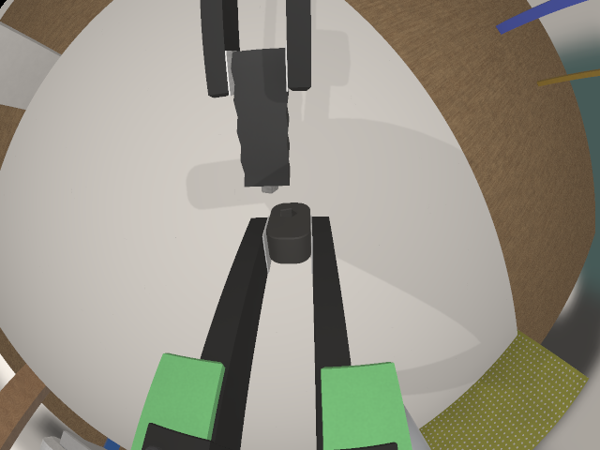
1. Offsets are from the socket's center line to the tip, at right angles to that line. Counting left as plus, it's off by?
9.2 mm
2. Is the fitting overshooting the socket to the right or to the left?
left
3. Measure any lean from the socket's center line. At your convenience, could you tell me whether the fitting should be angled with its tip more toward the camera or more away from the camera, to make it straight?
Toward
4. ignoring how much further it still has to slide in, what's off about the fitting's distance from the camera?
it's too far
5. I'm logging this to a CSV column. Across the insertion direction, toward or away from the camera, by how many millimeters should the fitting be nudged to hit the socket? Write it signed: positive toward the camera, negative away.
8.8
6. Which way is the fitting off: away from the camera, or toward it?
away
